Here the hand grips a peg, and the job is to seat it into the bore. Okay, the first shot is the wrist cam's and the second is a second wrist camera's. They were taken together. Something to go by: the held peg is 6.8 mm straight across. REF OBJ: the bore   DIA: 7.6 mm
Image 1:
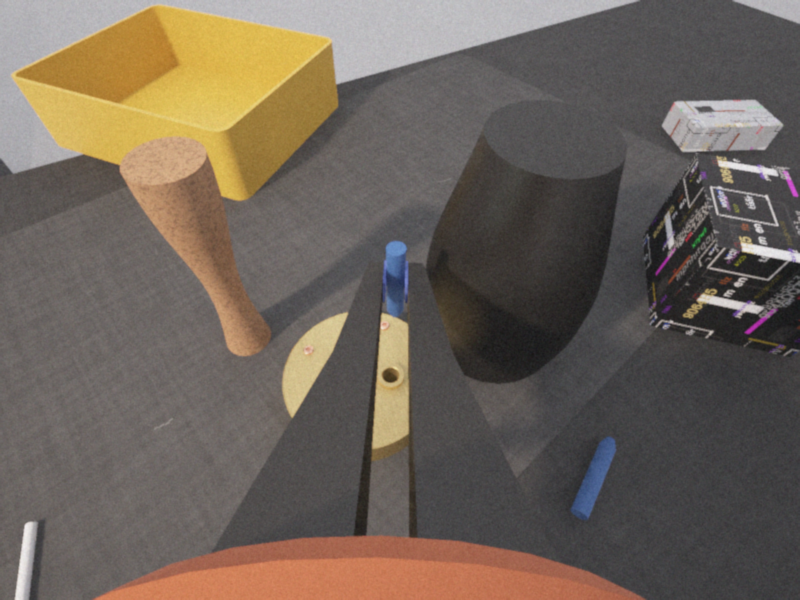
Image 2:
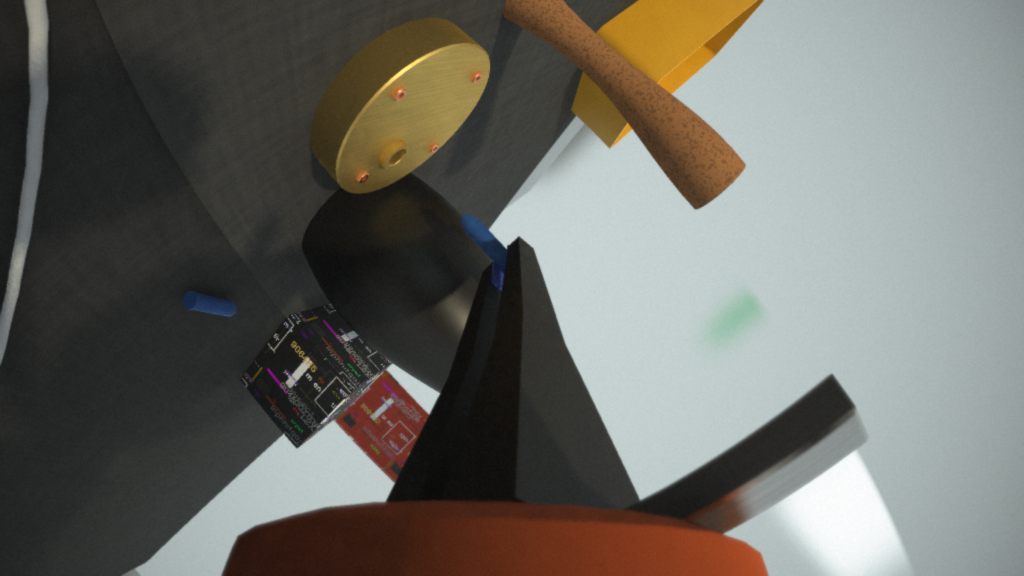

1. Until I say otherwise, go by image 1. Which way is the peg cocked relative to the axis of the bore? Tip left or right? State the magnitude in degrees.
0°
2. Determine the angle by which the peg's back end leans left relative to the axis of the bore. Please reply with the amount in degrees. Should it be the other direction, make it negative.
0
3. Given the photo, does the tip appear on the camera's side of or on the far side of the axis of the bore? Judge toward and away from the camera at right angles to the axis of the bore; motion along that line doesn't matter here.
Far side
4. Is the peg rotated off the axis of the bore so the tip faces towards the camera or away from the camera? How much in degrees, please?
0°
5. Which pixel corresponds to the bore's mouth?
(390, 374)
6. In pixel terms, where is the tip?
(395, 314)
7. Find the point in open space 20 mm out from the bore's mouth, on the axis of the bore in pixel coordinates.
(390, 351)
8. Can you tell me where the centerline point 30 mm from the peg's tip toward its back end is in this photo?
(396, 263)
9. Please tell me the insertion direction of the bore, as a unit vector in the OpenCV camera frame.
[-0.02, 0.61, 0.79]
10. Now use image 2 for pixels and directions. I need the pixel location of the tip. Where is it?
(463, 217)
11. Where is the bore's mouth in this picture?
(397, 157)
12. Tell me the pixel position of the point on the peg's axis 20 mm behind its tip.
(501, 256)
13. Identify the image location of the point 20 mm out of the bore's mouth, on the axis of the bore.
(433, 195)
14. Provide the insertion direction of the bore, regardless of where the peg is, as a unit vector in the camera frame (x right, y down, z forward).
[-0.68, -0.73, 0.00]
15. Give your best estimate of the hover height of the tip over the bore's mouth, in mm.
31 mm
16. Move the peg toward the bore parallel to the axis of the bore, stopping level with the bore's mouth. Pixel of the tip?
(409, 160)
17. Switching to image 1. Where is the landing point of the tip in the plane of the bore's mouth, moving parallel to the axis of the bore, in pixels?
(394, 353)
